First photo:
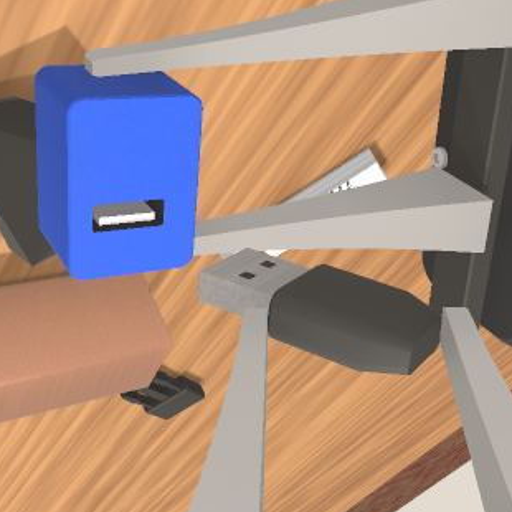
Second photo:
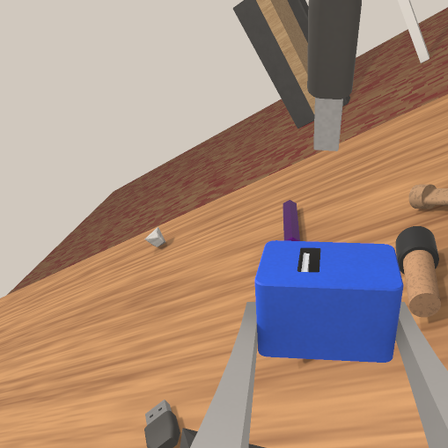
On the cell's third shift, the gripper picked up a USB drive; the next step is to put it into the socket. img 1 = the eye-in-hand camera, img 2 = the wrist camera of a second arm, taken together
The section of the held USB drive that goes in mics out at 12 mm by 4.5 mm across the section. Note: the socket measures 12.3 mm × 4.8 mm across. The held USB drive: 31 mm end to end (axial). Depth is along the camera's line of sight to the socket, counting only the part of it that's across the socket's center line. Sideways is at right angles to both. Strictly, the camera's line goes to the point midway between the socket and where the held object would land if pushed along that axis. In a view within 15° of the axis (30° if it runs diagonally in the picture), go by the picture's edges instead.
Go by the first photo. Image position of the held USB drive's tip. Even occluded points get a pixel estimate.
(222, 272)
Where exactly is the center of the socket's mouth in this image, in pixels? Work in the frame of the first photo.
(128, 215)
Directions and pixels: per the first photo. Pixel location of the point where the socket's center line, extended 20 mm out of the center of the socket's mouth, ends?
(175, 267)
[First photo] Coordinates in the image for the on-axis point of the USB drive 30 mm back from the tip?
(417, 341)
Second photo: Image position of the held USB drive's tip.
(328, 127)
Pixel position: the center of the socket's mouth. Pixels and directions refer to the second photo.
(309, 259)
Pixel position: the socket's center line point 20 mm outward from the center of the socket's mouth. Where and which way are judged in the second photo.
(311, 170)
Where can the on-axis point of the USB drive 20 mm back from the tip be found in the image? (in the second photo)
(335, 19)
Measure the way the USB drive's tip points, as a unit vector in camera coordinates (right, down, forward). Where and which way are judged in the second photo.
[0.02, 0.44, 0.90]
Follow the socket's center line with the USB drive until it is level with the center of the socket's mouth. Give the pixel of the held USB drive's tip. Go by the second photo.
(322, 266)
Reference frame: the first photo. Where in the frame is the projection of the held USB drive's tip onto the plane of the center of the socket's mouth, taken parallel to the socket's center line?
(148, 196)
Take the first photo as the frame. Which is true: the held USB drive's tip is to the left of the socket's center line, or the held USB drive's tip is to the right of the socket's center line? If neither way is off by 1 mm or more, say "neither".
right
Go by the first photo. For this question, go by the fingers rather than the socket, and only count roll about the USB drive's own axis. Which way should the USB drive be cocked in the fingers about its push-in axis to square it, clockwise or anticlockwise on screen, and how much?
anticlockwise, 13°
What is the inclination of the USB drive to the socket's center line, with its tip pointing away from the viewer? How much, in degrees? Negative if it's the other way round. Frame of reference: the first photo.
-20
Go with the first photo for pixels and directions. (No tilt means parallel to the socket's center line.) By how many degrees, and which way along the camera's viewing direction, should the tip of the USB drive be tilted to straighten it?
20° away from the camera
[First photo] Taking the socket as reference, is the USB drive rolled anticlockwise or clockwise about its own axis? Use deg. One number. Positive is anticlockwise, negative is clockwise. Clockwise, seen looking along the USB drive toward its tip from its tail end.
-2
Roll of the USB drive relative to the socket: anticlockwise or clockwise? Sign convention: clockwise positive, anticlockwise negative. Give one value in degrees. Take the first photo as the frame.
2
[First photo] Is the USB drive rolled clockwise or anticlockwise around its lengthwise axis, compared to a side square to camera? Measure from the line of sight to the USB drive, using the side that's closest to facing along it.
anticlockwise
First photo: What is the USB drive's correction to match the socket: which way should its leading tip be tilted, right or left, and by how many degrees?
Right, 23 degrees
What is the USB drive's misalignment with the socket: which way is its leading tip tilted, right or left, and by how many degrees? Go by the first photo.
Left, 23 degrees
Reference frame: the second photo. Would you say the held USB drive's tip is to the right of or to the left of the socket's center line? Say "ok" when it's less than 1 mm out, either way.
right
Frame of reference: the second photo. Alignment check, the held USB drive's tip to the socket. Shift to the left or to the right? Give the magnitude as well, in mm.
left, 3.0 mm
